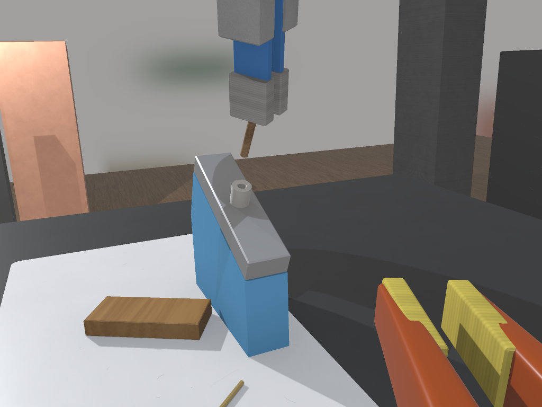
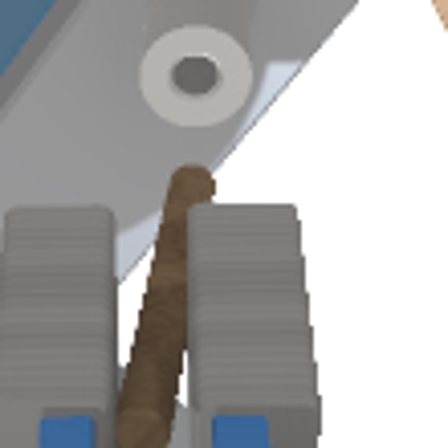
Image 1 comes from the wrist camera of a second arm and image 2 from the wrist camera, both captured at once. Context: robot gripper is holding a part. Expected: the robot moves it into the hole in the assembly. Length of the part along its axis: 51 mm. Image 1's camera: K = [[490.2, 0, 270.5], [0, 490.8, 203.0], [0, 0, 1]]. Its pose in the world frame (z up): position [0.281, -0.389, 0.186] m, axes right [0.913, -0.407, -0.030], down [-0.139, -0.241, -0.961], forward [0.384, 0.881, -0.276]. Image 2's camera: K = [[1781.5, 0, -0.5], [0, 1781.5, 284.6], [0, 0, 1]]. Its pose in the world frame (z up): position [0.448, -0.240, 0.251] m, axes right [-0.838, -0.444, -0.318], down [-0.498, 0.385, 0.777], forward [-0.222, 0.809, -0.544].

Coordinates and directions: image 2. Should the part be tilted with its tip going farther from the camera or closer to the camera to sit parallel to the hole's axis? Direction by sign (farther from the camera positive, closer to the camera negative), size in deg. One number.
-4

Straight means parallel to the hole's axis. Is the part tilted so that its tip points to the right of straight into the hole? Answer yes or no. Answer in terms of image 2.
yes

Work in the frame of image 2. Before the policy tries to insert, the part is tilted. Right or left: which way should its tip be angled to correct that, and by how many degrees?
Left, 5 degrees

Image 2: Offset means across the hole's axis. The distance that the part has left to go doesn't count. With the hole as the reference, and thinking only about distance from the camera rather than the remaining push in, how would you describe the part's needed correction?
Closer to the camera

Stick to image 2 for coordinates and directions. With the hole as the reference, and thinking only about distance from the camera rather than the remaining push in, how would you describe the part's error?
Further from the camera than the target

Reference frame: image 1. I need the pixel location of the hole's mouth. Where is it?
[241, 185]

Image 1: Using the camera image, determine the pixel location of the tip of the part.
[243, 155]

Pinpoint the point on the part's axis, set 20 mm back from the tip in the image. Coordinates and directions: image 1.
[250, 129]

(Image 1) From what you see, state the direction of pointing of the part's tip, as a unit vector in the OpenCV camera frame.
[-0.24, 0.78, 0.58]

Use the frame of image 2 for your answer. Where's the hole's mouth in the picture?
[195, 77]

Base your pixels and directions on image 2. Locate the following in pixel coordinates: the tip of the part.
[193, 183]

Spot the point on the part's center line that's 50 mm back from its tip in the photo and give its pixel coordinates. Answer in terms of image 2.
[141, 431]

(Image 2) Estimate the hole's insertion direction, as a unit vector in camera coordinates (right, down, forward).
[0.10, -0.54, 0.84]

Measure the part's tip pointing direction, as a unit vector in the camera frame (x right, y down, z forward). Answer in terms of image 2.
[0.18, -0.48, 0.86]

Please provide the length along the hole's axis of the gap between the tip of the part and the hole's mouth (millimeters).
23.5 mm

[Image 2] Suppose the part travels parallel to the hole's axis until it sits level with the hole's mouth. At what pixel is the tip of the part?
[194, 88]

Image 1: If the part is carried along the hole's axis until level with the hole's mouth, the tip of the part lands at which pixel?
[239, 184]

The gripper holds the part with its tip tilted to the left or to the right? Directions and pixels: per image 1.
The tip is tilted to the left.

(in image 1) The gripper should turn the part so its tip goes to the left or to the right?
So the tip goes to the right.
